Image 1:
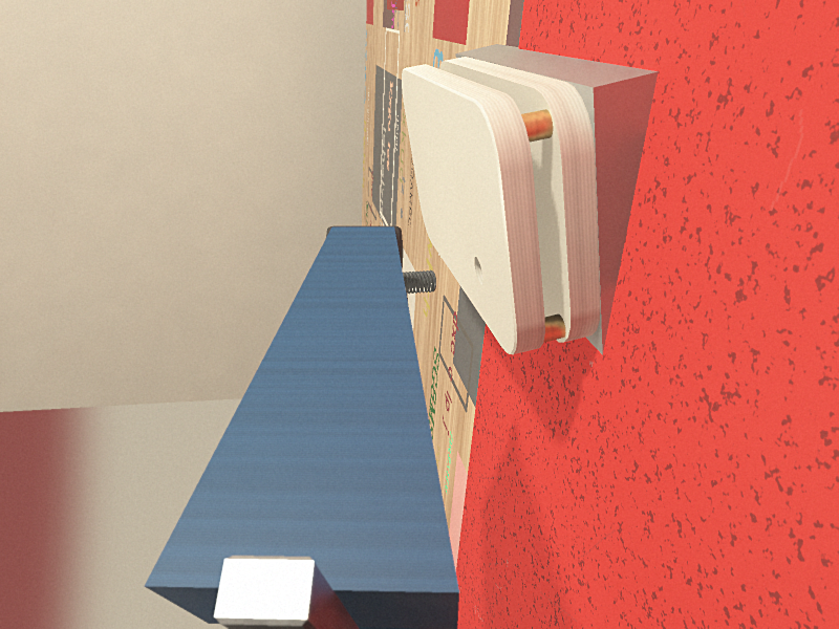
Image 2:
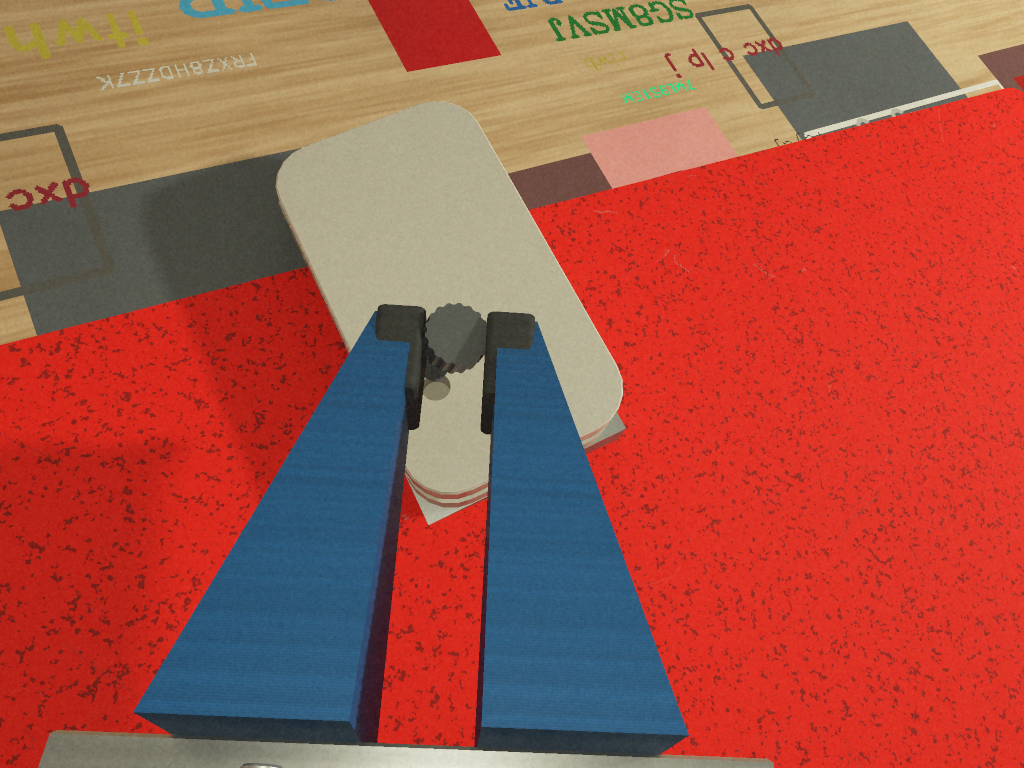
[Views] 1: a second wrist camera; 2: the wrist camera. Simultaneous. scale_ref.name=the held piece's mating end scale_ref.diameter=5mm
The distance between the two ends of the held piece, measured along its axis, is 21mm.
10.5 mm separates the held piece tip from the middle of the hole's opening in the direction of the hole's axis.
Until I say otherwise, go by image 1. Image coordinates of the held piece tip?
(433, 281)

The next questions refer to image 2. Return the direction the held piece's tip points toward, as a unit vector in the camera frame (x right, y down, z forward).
[-0.30, 0.29, 0.91]

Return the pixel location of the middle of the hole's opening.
(435, 386)

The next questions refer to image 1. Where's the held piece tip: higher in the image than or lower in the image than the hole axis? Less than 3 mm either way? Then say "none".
none

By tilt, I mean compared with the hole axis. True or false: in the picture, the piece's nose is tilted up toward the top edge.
False

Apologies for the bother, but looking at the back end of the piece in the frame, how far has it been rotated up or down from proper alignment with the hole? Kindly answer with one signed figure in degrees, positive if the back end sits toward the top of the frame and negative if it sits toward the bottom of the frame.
+8.6°

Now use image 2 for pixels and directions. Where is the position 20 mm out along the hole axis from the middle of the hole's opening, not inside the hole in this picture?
(431, 354)

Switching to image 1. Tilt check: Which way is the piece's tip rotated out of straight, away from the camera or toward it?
The tip is rotated 11.3° away from the camera.

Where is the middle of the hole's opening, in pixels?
(478, 270)

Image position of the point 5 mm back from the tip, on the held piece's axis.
(411, 282)

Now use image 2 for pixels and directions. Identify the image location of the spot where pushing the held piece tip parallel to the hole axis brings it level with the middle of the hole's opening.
(435, 386)

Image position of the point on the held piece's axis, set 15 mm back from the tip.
(450, 345)

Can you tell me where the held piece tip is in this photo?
(433, 370)

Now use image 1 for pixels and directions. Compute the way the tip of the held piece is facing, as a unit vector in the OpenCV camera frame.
[0.95, -0.08, 0.31]

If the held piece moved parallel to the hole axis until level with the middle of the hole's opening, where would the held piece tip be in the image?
(478, 270)

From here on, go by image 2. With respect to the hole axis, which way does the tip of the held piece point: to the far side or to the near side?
far side

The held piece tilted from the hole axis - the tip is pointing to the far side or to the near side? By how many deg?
2.4 deg to the far side
